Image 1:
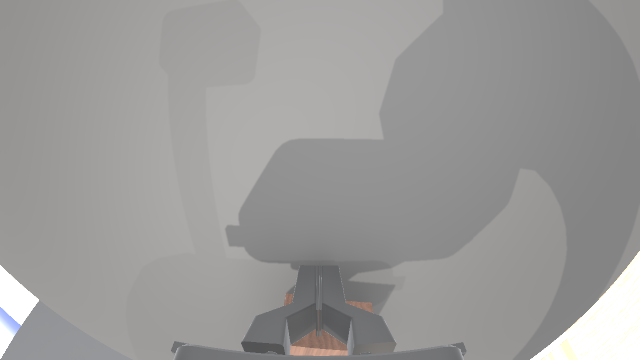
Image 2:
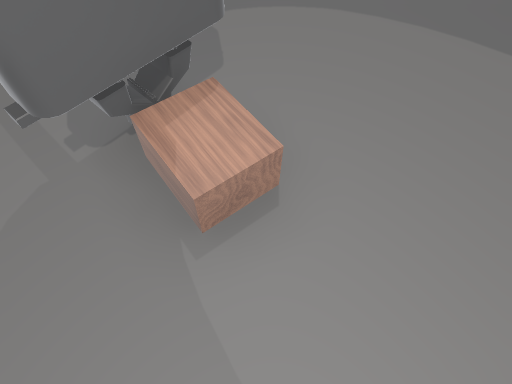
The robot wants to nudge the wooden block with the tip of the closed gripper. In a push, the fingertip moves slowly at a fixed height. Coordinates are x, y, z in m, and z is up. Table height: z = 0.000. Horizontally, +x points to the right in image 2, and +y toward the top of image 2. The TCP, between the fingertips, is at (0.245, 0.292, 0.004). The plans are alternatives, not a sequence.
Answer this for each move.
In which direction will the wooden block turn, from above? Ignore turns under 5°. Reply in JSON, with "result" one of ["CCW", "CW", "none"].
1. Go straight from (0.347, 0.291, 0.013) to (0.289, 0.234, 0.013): {"result": "CW"}
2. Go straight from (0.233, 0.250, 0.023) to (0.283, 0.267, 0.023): {"result": "CW"}
